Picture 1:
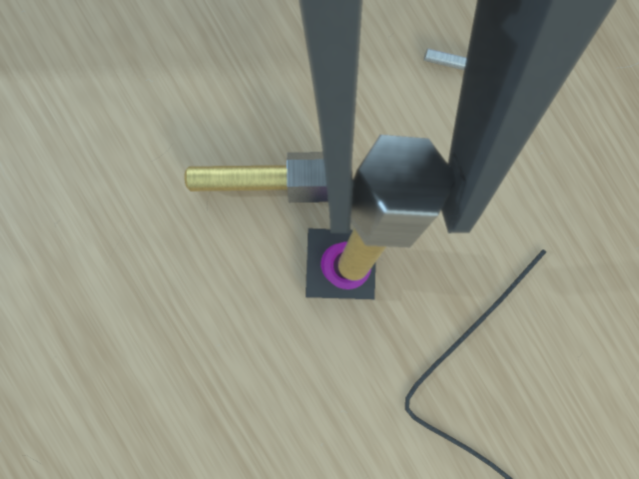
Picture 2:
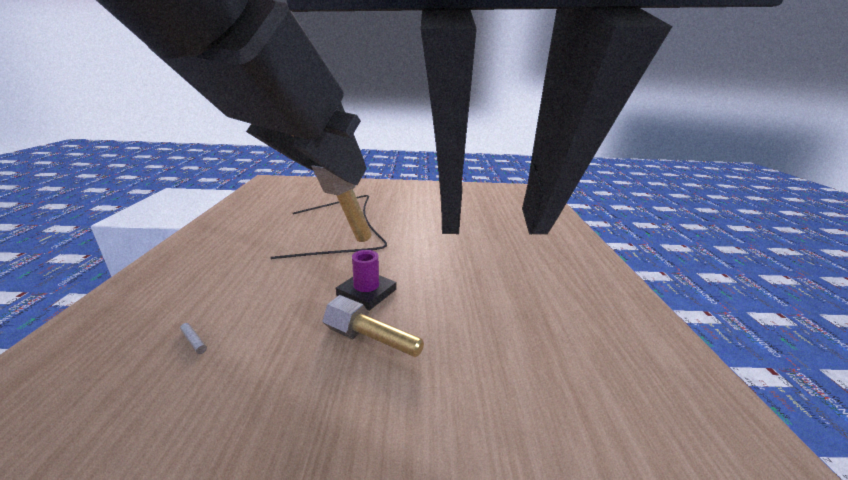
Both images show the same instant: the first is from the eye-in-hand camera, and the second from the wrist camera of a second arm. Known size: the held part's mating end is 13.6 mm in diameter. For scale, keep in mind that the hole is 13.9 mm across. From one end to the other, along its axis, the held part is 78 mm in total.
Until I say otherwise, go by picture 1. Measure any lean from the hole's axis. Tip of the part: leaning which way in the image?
Left
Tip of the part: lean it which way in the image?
Right
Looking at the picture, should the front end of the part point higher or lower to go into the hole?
higher
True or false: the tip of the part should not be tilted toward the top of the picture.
False
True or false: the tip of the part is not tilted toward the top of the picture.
True
